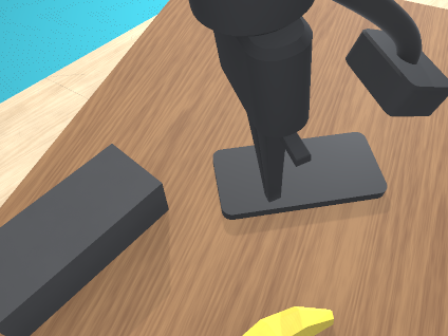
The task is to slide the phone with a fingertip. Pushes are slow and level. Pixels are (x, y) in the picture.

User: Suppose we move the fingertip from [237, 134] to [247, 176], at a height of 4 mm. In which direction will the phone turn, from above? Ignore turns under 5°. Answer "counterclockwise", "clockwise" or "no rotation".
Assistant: counterclockwise
